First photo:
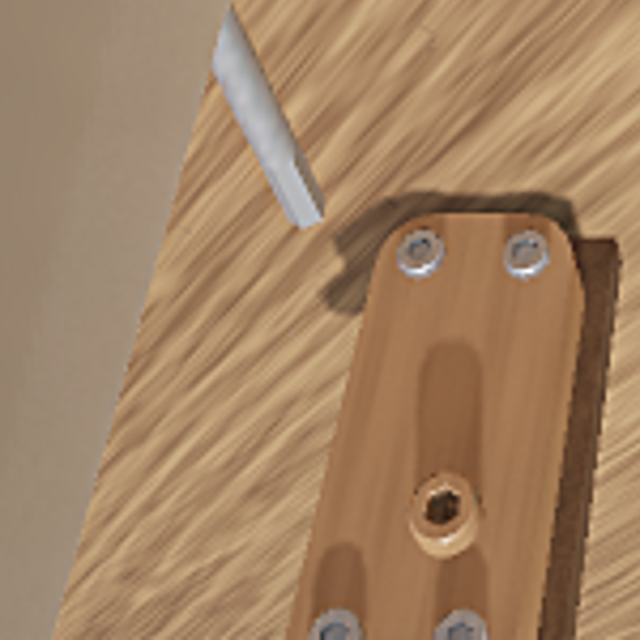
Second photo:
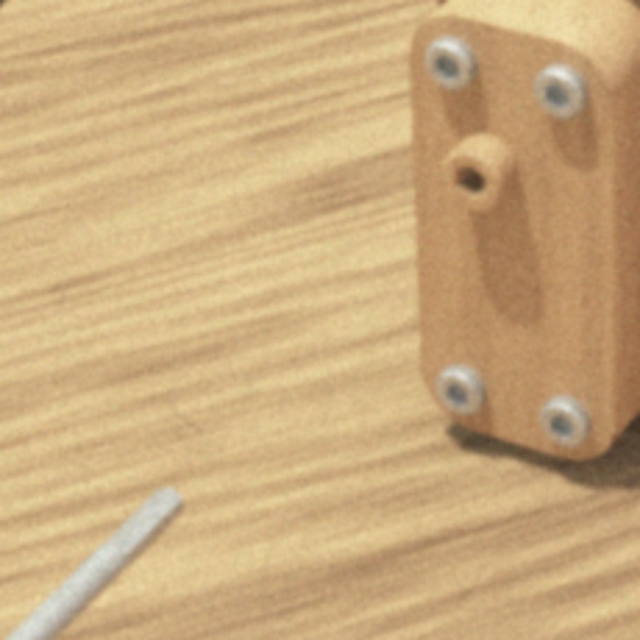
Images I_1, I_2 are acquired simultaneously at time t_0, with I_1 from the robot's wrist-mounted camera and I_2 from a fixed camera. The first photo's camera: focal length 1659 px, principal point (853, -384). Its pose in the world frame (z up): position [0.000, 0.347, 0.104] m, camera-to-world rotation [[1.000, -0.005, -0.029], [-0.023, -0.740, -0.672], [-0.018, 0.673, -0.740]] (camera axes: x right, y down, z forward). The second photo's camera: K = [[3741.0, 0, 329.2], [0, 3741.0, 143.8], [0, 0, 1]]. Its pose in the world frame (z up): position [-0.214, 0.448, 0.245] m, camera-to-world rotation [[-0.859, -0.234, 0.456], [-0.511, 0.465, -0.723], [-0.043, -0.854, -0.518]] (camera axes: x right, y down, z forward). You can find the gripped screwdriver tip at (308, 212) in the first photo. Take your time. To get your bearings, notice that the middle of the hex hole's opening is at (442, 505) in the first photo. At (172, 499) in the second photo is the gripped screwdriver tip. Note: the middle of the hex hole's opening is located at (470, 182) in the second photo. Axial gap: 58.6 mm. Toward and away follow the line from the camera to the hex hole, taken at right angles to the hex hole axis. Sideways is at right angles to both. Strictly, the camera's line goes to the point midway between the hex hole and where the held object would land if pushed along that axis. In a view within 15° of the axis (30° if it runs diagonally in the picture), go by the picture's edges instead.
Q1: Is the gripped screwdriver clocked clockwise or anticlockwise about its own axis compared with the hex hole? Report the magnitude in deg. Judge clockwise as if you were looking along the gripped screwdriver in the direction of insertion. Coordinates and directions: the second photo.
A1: Can't tell exactly from this view: somewhere between 17° clockwise and 12° anticlockwise. I'd look again from closer, or from another side.

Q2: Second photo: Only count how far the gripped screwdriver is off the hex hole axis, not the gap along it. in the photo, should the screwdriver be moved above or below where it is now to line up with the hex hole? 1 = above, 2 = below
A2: 1

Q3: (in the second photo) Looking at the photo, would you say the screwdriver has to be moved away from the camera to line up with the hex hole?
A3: No

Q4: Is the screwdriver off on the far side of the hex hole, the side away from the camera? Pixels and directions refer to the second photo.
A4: Yes
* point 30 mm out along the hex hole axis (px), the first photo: (381, 385)
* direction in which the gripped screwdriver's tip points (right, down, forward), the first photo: [0.02, 0.74, 0.67]
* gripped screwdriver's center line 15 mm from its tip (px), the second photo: (82, 588)
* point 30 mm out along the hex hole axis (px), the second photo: (323, 326)
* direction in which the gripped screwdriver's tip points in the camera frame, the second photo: [0.51, -0.46, 0.72]
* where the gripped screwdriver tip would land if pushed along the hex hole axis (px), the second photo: (475, 201)
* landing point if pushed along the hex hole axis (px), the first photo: (441, 484)
